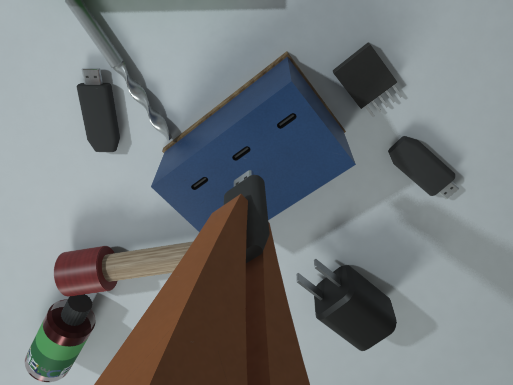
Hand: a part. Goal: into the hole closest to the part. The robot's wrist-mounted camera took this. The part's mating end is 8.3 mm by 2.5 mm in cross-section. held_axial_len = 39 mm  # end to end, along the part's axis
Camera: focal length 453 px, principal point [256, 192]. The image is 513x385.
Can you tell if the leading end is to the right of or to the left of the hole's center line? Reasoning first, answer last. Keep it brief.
Leading end at [243, 177], hole at [241, 153]
Gap along the axis ≈ 24.5 mm
Pushed straight in, it lands at [245, 145]
Its miss has a component of 3.8 px to the right
Scale that way ≈ 2.55 px/mm
Offset = 3.8 / 2.55 = 1.5 mm
=> right
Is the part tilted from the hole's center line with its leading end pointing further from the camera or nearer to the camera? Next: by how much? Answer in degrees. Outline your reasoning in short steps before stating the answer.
If it were straight, the part would be seen about 30° from end-on
It's seen about 34° from end-on
Its tail end leans 34 - 30 = 4° further from the camera, so its leading end points nearer to the camera
=> nearer, 4 degrees
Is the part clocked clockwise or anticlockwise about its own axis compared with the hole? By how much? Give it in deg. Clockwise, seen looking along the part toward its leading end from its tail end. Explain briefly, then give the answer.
Across its leading end, its midline runs from [234, 183] to [252, 170]
Matched to the hole, that would run from [234, 183] to [252, 170]
So it's rolled about 0°
=> 0 degrees
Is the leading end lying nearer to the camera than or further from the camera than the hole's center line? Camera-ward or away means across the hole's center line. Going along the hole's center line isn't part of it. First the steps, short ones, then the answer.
Leading end at [243, 177], hole at [241, 153]
Gap along the axis ≈ 24.5 mm
Pushed straight in, it lands at [245, 145]
Its miss has a component of 8.0 px nearer to the camera
Scale that way ≈ 2.28 px/mm
Offset = 8.0 / 2.28 = 3.5 mm
=> nearer
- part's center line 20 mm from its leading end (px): [244, 213]
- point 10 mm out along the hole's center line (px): [240, 165]
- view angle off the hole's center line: 27 degrees
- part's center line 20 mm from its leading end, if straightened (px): [241, 210]
